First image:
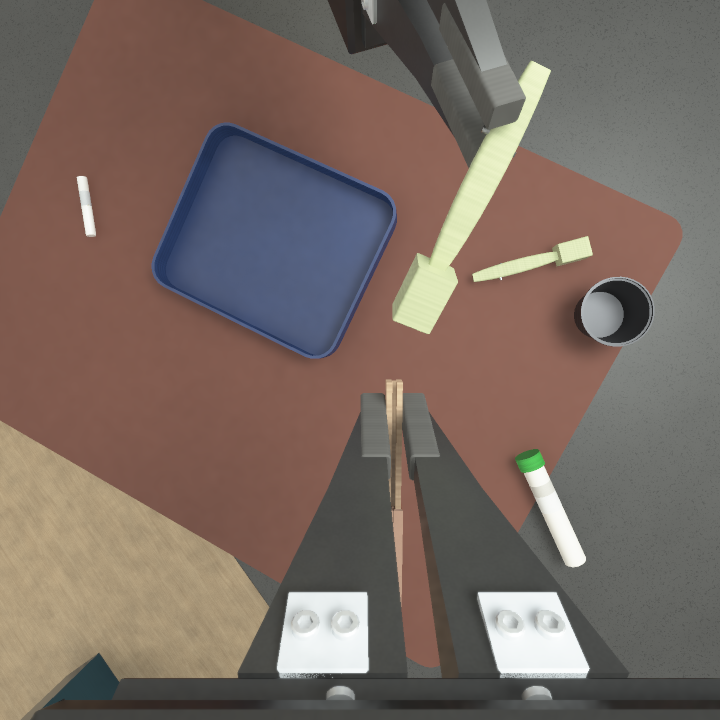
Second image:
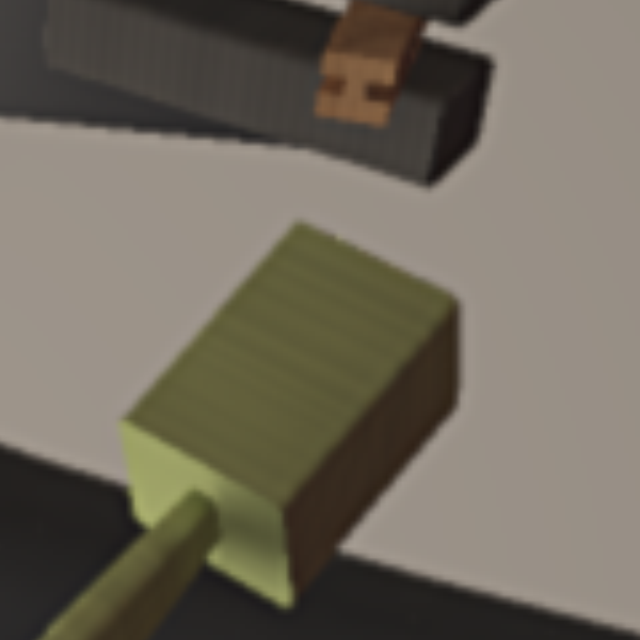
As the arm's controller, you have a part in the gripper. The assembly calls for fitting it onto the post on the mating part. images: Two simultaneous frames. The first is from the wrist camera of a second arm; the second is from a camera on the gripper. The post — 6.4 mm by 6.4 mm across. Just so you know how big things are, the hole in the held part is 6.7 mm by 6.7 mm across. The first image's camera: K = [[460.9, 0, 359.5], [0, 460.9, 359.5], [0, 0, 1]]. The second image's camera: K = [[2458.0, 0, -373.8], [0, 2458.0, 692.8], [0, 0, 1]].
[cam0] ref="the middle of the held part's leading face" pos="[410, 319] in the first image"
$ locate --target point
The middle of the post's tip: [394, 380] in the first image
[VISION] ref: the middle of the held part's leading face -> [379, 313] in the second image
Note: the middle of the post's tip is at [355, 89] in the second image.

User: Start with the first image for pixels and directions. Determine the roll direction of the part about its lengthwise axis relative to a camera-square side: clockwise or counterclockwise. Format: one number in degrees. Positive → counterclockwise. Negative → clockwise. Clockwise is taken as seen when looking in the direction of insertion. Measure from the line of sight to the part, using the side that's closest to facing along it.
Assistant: 13
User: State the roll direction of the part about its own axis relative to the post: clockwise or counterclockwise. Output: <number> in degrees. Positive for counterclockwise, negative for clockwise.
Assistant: 1
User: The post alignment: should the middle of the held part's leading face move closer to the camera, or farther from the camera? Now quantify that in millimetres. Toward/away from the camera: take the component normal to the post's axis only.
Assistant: closer, 8.8 mm
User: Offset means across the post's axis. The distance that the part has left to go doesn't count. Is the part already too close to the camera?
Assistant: No
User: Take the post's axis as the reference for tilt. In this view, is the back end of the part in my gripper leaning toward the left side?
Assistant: No
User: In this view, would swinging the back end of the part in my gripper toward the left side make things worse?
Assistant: No
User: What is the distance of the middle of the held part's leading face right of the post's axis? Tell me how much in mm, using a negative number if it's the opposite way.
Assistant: 6.1
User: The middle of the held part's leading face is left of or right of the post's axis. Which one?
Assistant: right
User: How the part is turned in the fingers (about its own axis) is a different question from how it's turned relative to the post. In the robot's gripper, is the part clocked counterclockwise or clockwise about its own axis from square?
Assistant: counterclockwise
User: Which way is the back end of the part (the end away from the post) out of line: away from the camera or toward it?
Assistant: Toward it
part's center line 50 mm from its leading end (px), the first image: [470, 201]
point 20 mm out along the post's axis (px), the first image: [394, 330]
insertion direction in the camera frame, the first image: [0.00, 0.99, 0.17]
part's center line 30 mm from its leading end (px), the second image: [159, 568]
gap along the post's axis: 24.0 mm
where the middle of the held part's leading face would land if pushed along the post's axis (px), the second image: [434, 171]
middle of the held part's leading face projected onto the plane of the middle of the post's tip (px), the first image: [409, 376]
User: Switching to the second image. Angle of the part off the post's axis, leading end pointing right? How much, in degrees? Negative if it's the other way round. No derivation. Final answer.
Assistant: 16
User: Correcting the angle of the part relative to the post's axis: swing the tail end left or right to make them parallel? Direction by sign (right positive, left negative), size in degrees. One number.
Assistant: 16
